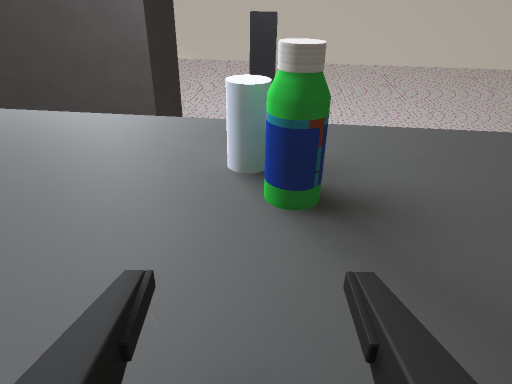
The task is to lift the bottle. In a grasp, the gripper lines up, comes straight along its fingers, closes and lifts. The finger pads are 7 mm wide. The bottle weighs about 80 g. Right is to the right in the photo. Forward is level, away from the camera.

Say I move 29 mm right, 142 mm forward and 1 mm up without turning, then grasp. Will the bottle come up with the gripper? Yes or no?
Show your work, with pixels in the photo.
Open fingertips: (250, 131) and (343, 132)
Their height above the table: 47 mm
Way in: clear.
The fingers overlap it by 23 mm from their tips.
Width at the pads: 39 mm
Once gripped, the pads press on it head-on.
Weight: about 80 g
Center of mass: (295, 134)
The pads can hold that.
Answer: Yes
